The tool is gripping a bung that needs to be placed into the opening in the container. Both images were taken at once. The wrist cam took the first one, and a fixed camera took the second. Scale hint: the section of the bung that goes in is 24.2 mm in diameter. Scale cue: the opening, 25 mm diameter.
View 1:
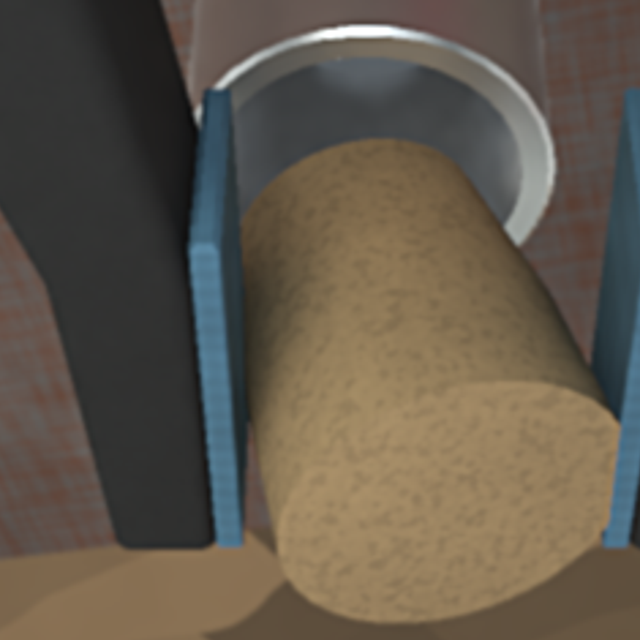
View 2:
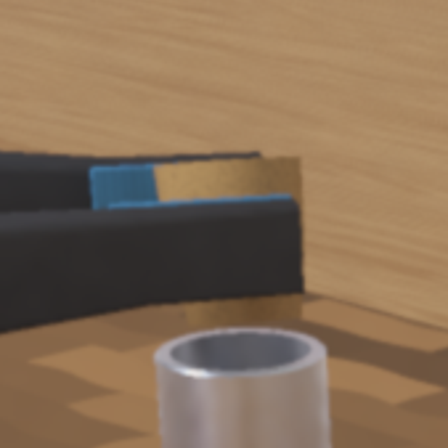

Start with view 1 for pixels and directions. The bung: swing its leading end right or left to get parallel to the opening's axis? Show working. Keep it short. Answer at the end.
Leading end at (357, 237)
20 mm back along its center line: (424, 421)
If it were straight, that would be at (356, 430)
The difference has a component of 67.7 px right
At about 13.8 px/mm, that's 67.7 / 13.8 = 4.9 mm
Its tail end leans asin(4.9 / 20) = 14° that way, so its leading end points left
Answer: Right
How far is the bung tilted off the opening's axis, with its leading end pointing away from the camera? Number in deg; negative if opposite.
1
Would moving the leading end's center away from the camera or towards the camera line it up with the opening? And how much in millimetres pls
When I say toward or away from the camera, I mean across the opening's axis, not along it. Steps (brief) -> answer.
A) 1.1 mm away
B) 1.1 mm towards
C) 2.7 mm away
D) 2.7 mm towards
View 1: leading end at (357, 237), opening at (367, 179)
View 2: leading end at (245, 321), opening at (240, 350)
Let g be the gap along the axis, d the offset away from view 1's camera, and s the offset to the right in view 1
s ≈ -0.8 mm
In view 1 it looks 4.6 mm out along the axis: 0.68 g + 0.74 d = 4.6
In view 2 it looks 5.2 mm out along the axis: 0.96 g + 0.04 d + 0.28 s = 5.2
Solving: g = 5.6 mm, d = 1.1 mm
Answer: B
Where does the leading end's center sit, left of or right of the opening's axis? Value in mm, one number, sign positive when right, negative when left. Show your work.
Leading end at (357, 237), opening at (367, 179)
Gap along the axis ≈ 5.6 mm
Pushed straight in, it lands at (357, 188)
Its miss has a component of 9.6 px left
Scale that way ≈ 12.38 px/mm
Offset = 9.6 / 12.38 = 0.8 mm
Answer: -0.8
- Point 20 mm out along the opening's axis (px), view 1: (367, 363)
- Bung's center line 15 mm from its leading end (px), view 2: (236, 237)
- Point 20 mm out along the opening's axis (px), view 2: (234, 242)
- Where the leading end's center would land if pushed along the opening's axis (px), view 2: (247, 351)
